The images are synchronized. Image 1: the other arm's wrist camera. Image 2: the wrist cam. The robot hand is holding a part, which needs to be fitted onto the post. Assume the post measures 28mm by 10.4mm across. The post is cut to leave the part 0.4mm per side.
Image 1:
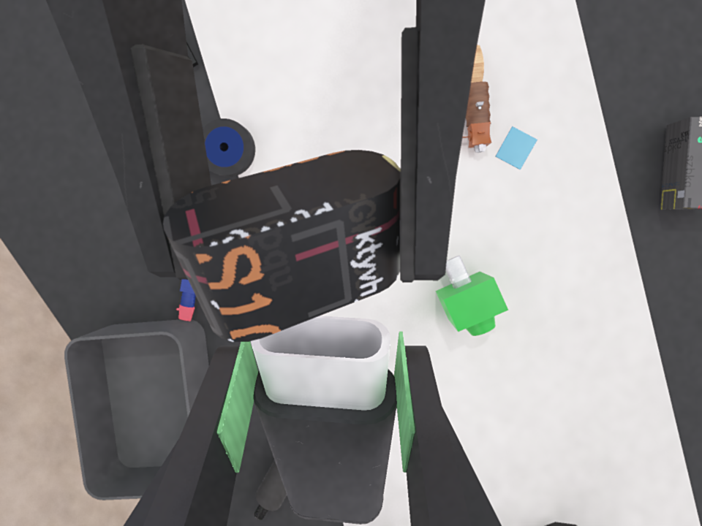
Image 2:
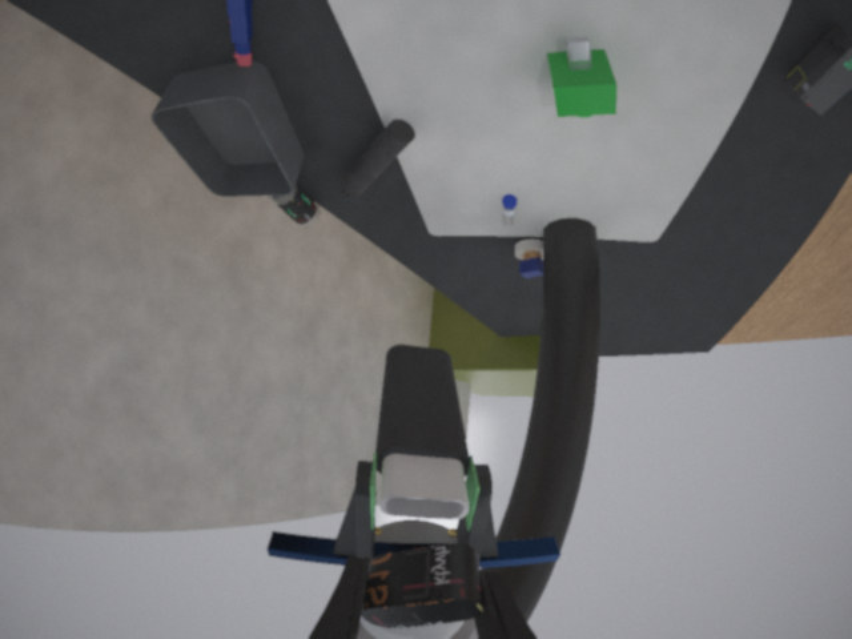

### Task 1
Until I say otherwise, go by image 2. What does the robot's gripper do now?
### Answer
Swing the part's tail end 4° right, pivoting on its leading end. Turn it 29° clockwise, as seen from its tail end. Shift the part 0.0011 m right and 0.0032 m towards the camera. Then push it straight on.
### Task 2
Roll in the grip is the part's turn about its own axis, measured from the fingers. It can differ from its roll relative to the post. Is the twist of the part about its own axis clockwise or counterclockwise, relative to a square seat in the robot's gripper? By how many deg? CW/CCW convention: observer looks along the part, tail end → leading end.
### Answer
Counterclockwise, 30°
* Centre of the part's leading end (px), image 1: (307, 286)
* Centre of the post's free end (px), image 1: (320, 336)
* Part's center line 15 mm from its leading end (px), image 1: (291, 209)
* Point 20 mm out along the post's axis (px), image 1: (313, 263)
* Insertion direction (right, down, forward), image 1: [0.00, 0.74, 0.68]
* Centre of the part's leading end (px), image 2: (423, 561)
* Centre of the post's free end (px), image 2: (424, 508)
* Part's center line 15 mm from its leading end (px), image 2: (421, 606)
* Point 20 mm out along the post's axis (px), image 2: (427, 562)
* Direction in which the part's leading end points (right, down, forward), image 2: [0.03, -0.36, 0.93]
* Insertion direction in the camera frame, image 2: [-0.04, -0.39, 0.92]
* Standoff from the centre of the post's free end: 0.0179 m
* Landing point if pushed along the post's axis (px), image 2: (421, 515)
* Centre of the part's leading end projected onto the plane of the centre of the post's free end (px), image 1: (315, 350)
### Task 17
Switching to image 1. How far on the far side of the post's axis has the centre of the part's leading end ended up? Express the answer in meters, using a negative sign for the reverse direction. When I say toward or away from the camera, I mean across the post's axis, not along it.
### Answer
-0.0031
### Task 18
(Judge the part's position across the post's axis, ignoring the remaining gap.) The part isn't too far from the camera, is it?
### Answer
No, it isn't.
